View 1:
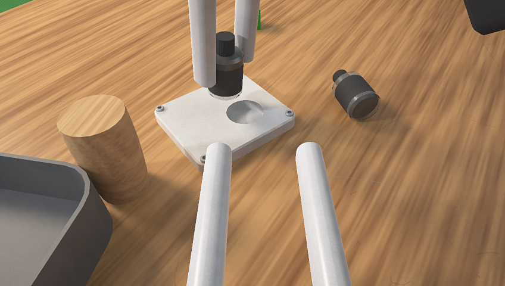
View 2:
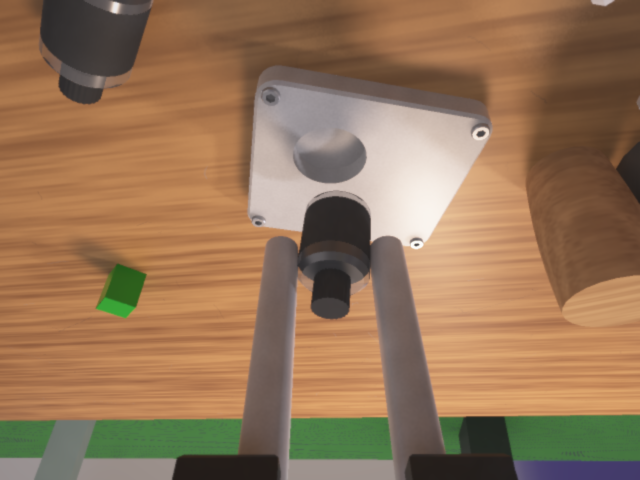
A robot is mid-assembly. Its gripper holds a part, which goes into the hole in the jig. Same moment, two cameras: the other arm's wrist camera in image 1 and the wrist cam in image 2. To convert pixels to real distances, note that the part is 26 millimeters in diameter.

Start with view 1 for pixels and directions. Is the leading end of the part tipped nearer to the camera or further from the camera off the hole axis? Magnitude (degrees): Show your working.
Leading end at (225, 91)
30 mm back along its center line: (225, 56)
If it were straight, that would be at (221, 56)
The difference has a component of 0.5 px nearer to the camera
At about 0.76 px/mm, that's 0.5 / 0.76 = 0.7 mm
Its rear end leans asin(0.7 / 30) = 1° that way, so its leading end points further from the camera
Answer: 1 degree further

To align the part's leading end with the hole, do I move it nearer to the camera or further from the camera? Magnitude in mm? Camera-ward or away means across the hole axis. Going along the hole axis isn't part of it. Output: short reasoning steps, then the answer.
View 1: leading end at (225, 91), hole at (244, 111)
View 2: leading end at (338, 211), hole at (329, 157)
Let g be the gap along the axis, d the offset away from view 1's camera, and s the offset to the right in view 1
s ≈ -14.0 mm
In view 1 it looks 16.1 mm out along the axis: 0.77 g + 0.64 d + 0.02 s = 16.1
In view 2 it looks 4.2 mm across the axis (right is positive): -0.66 d - 0.75 s = 4.2
Solving: g = 13.3 mm, d = 9.5 mm
Answer: 9.5 mm nearer
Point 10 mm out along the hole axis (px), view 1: (244, 101)
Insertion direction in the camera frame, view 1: [0.02, 0.70, 0.71]
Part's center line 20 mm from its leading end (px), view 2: (335, 249)
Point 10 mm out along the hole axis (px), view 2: (329, 175)
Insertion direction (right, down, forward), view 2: [0.04, -0.79, 0.61]
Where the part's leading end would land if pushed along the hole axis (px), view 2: (338, 187)
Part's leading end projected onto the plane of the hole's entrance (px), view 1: (226, 105)

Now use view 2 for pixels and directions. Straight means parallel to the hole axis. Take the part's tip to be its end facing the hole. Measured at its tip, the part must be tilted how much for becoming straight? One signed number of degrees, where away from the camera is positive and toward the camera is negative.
-4°

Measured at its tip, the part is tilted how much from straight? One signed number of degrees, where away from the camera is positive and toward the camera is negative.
+4°
